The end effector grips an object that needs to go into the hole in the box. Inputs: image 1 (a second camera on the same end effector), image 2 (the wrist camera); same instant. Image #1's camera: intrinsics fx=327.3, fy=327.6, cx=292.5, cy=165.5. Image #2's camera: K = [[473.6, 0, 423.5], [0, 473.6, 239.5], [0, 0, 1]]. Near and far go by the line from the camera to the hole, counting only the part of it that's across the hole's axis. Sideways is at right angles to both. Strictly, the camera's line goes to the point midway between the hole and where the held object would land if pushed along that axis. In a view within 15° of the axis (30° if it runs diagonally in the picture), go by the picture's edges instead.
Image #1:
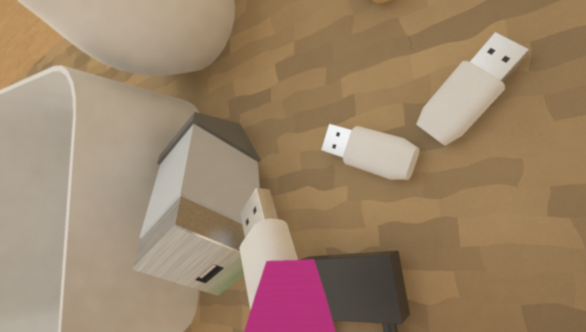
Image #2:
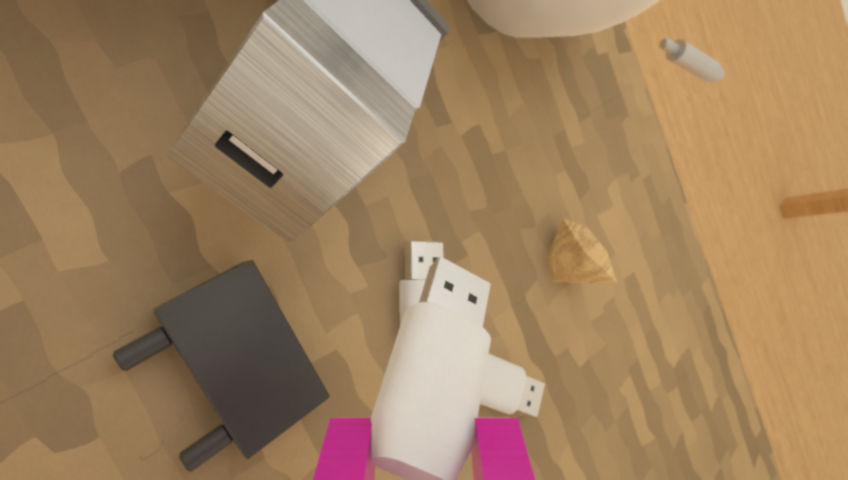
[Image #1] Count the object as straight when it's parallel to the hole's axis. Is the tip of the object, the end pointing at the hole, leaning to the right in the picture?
No
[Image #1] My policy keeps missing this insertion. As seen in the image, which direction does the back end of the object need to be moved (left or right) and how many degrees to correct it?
Left, 9 degrees
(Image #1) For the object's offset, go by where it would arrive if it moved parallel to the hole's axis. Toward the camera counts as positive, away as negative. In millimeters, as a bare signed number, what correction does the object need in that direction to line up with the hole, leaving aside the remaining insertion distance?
-43
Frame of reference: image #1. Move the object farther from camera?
Yes
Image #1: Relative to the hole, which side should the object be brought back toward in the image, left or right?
Left
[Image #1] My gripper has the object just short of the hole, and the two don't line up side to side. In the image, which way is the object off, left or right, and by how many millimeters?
Right, 14 mm
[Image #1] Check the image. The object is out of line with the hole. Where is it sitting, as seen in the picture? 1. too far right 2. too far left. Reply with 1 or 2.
1
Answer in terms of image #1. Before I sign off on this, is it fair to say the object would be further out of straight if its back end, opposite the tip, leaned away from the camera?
Yes
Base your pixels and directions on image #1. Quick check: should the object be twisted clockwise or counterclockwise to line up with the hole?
clockwise
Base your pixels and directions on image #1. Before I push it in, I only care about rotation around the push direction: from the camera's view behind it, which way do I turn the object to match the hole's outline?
Clockwise
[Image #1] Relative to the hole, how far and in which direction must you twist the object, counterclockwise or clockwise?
Twist it 15° clockwise.
